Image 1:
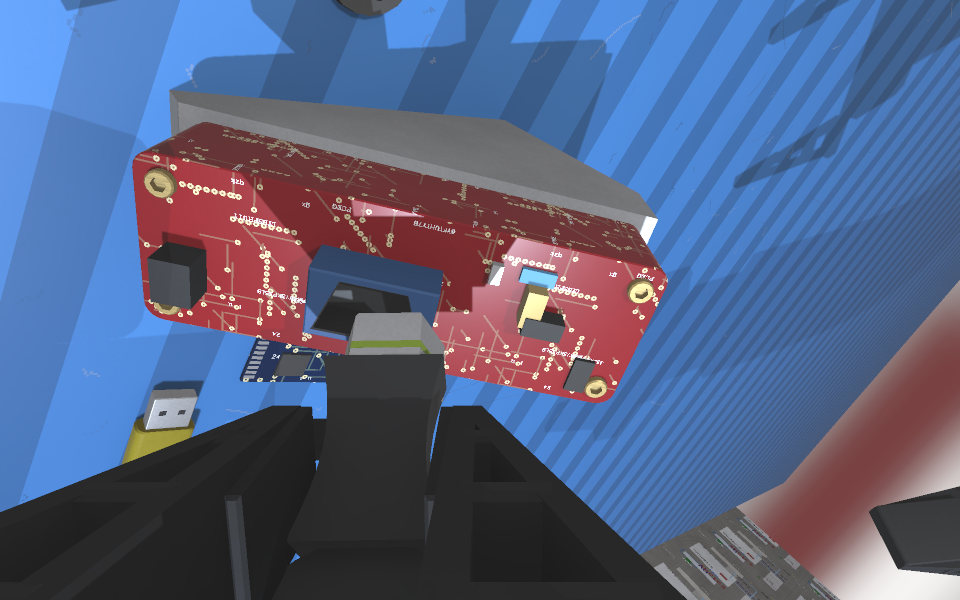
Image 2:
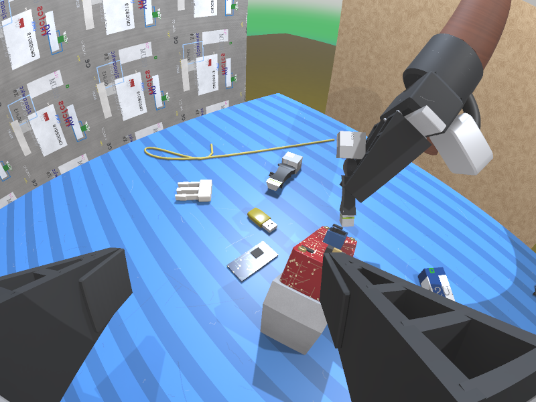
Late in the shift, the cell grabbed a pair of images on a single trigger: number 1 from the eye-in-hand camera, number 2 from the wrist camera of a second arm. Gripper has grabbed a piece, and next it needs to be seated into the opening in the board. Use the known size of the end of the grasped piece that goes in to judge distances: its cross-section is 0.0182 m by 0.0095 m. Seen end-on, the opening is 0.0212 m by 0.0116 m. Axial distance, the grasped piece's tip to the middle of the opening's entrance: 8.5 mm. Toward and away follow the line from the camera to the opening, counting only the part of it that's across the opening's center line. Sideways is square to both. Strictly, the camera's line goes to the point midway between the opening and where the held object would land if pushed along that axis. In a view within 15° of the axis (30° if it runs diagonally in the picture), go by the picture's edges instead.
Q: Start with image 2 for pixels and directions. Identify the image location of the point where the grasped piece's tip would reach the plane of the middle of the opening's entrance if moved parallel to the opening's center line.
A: (342, 234)
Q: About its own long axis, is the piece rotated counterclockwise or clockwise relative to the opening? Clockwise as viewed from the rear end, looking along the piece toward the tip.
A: Counterclockwise
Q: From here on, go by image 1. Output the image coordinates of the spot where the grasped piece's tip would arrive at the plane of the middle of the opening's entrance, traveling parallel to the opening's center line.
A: (398, 304)
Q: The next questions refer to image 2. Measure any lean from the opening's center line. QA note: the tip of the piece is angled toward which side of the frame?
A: Right
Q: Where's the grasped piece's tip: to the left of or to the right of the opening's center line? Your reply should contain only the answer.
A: Right
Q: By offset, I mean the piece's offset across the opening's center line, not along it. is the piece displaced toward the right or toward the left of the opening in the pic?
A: toward the right
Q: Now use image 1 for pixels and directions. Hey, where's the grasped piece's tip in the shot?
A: (392, 328)
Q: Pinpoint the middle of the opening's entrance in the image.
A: (369, 315)
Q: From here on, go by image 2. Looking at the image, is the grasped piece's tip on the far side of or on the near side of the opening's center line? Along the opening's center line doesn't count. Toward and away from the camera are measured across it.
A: Near side
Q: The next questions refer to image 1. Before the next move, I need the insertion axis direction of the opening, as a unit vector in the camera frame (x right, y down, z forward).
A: [0.00, -0.51, 0.86]
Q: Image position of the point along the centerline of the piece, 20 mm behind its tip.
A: (381, 431)
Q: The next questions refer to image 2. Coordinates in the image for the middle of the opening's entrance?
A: (338, 231)
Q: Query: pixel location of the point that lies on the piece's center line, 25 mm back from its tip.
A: (348, 192)
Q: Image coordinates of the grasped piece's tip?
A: (346, 224)
